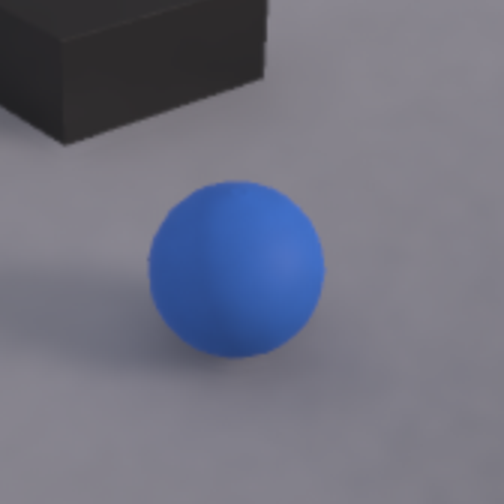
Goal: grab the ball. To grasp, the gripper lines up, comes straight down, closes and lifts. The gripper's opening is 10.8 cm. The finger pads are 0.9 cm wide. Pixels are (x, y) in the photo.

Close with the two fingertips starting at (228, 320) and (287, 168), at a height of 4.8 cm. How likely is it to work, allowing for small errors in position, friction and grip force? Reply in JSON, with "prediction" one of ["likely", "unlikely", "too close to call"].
{"prediction": "too close to call"}
